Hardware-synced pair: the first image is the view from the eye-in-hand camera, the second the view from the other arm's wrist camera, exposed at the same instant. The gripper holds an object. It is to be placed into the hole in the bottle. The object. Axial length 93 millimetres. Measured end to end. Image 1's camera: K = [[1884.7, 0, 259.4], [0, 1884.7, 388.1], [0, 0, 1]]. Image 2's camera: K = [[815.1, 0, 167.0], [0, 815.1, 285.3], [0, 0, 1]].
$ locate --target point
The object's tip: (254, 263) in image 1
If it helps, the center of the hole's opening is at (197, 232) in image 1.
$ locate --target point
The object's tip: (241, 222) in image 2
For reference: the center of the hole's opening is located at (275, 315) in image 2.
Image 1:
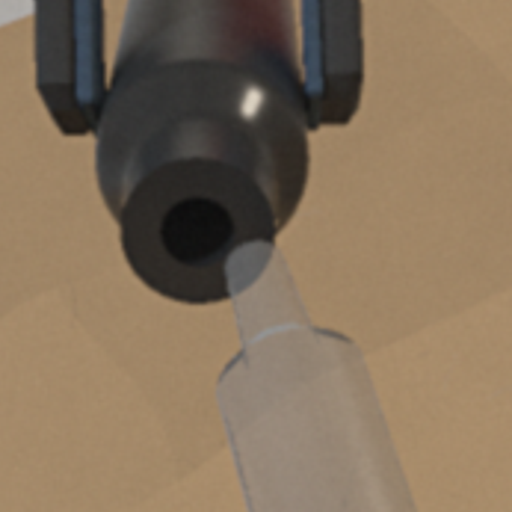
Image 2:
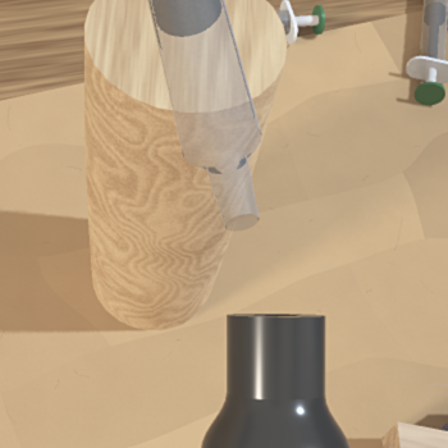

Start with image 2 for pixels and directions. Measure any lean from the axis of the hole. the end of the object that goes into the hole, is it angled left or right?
right
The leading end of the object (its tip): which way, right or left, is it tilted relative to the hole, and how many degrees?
Right, 13.4°
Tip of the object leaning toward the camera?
Yes
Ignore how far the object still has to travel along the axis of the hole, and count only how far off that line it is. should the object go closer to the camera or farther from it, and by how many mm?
farther from the camera, 2 mm
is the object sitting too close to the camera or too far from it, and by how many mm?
too close to the camera, 2 mm
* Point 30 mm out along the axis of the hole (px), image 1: (188, 384)
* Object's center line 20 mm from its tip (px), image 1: (314, 457)
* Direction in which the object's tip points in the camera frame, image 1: [-0.22, -0.74, 0.64]
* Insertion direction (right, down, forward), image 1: [-0.01, -0.43, 0.90]
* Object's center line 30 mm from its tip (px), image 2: (197, 46)
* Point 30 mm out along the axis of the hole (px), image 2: (277, 93)
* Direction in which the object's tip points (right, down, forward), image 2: [0.18, 0.90, -0.40]
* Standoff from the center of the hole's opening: 12 mm
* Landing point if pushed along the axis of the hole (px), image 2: (241, 315)
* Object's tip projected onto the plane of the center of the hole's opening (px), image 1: (253, 209)
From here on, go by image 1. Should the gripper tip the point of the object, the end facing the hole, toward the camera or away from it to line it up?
Away from it
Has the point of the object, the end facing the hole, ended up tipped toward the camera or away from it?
Toward the camera
